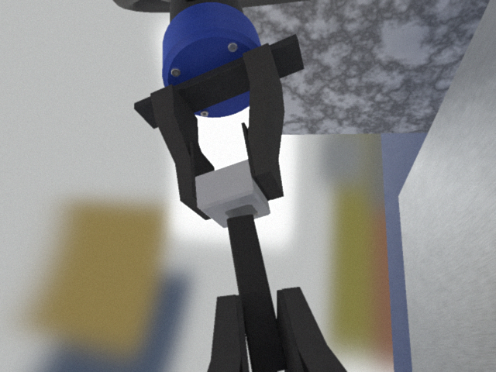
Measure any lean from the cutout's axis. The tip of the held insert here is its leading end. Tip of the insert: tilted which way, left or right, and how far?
2.0° to the left
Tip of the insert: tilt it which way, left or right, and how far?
2.0° to the right
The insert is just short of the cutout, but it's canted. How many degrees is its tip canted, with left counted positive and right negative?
+2.0°
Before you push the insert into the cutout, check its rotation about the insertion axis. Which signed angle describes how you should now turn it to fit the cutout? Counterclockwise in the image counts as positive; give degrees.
+20.5°
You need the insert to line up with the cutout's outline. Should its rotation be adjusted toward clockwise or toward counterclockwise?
It should be adjusted toward counterclockwise.
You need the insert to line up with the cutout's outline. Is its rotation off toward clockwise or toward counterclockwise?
It's off toward clockwise.
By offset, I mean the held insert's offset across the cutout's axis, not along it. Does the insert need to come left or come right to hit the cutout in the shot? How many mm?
Right, 1 mm
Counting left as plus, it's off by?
1 mm
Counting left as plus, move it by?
-1 mm
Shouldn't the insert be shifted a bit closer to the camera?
No
